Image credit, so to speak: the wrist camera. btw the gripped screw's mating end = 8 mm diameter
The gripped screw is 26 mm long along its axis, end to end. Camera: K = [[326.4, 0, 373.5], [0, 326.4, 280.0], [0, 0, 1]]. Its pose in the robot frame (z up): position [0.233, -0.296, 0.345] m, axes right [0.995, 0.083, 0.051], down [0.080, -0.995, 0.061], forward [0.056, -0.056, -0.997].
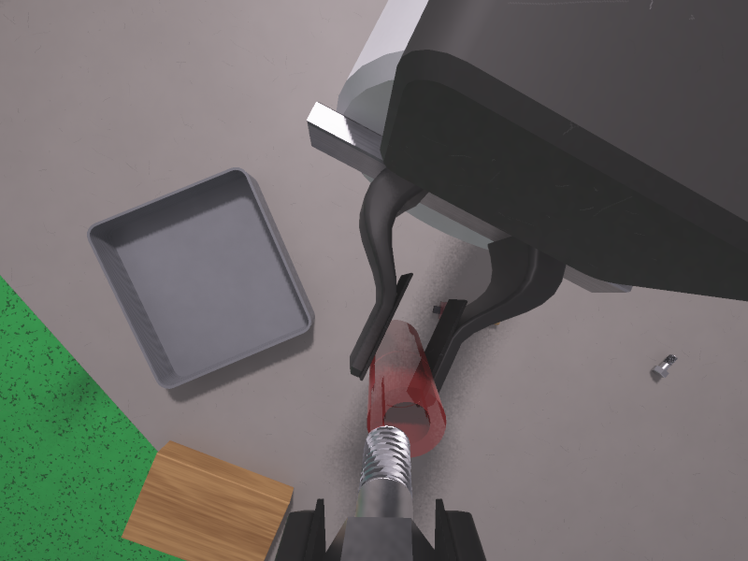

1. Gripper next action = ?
Tilt the gripped screw's tail end 4° to the right, pivoting on its tip. Move the gripped screw 3.7 mm to the right and 2.8 mm nearer to the camera. Then slide it straight in.

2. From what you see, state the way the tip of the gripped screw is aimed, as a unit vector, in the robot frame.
[0.11, 0.17, -0.98]

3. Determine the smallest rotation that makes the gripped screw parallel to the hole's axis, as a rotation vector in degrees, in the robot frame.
[-1, 3, 0]

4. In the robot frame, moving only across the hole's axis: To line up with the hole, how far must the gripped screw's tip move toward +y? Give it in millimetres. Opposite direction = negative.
3.3

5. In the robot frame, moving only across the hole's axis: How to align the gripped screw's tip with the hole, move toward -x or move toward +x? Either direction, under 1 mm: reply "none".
+x

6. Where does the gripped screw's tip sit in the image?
x=387, y=443

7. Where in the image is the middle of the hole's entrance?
x=406, y=423

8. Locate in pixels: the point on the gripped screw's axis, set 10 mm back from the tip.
x=385, y=491

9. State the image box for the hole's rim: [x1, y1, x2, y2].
[382, 401, 430, 444]

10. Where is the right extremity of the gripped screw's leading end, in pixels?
x=409, y=443

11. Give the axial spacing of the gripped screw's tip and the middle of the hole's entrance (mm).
1.3 mm

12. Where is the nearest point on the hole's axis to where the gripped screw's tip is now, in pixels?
x=407, y=428

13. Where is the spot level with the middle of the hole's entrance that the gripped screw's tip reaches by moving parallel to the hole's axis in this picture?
x=387, y=438

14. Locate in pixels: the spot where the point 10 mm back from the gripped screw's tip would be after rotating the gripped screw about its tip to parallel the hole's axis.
x=389, y=491

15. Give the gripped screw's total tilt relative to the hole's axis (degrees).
4°
